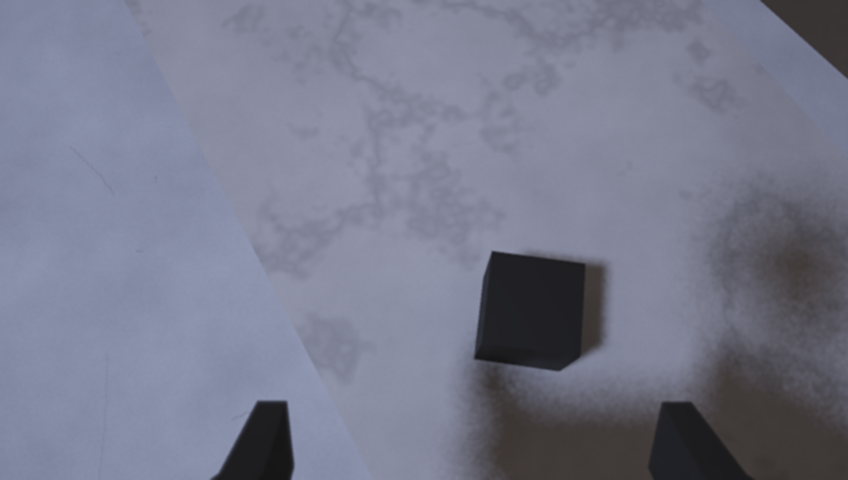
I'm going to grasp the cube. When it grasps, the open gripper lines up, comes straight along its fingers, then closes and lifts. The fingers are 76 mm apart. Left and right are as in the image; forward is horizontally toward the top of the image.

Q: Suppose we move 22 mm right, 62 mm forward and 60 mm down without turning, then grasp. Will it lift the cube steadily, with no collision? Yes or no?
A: No
